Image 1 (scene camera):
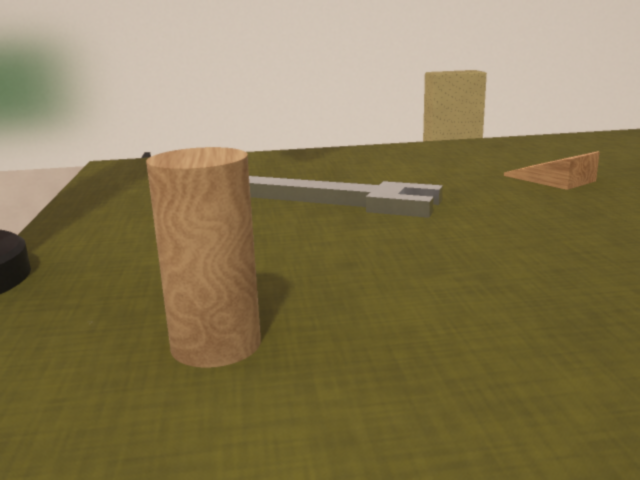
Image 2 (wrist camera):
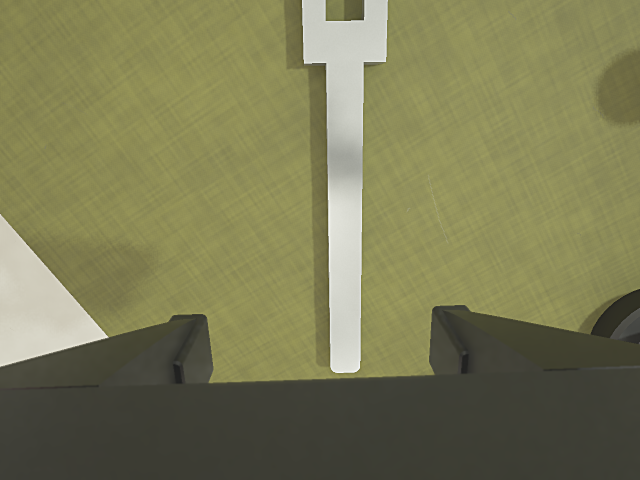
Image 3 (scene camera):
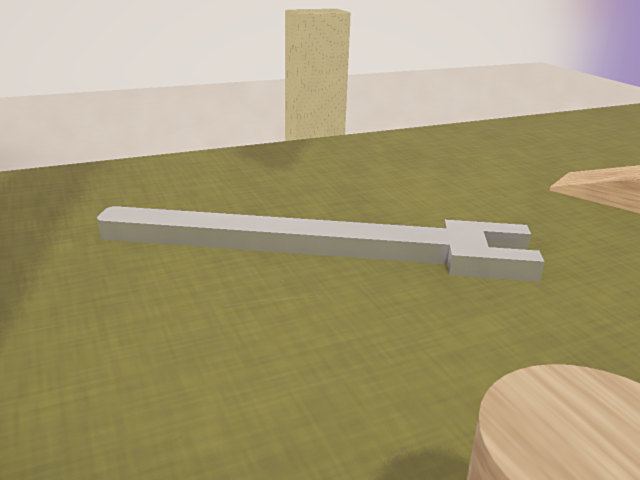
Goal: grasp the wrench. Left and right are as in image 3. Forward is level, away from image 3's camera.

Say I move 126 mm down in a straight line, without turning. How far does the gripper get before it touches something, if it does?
All the way
